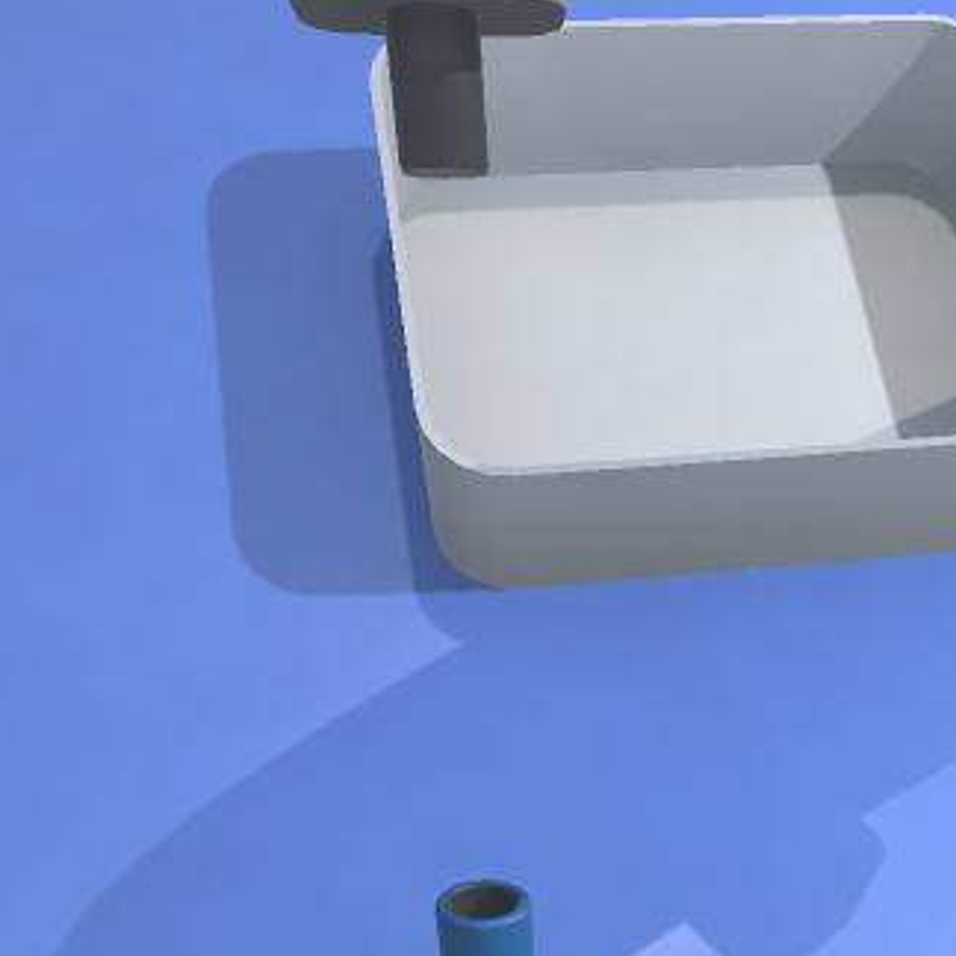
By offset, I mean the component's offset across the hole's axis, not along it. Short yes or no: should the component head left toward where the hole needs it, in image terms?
Yes
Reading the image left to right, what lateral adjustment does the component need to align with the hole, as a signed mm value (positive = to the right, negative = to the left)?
-1.1 mm
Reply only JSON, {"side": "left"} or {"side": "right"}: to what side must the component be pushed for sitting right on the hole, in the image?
{"side": "left"}
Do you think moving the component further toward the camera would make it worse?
No
